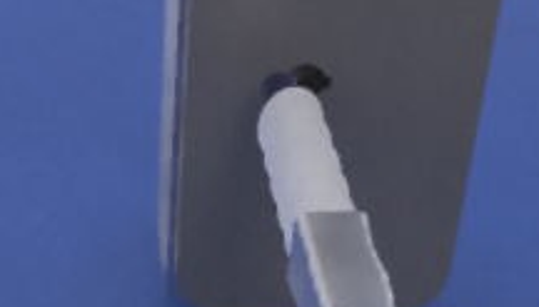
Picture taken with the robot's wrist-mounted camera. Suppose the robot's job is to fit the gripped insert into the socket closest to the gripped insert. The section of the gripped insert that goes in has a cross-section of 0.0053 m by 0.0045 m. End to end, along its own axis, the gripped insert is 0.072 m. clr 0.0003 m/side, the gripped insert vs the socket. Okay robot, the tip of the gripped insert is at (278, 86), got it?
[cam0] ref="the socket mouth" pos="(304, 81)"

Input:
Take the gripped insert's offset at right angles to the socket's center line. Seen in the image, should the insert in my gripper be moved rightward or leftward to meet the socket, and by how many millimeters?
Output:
Rightward, 3.3 mm

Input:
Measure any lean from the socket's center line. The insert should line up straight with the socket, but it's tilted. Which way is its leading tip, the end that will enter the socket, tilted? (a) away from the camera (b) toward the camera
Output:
b
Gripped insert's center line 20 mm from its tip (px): (307, 184)
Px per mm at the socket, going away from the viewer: 6.8
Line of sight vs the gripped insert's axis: 34.7°
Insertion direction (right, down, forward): [0.00, -0.48, 0.88]
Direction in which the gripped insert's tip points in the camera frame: [-0.02, -0.53, 0.85]

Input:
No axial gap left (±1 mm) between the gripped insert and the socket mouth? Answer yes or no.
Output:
Yes
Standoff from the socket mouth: 0.3 mm
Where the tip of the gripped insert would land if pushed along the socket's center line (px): (278, 85)
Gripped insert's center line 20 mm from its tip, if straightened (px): (305, 176)
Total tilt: 3.1°
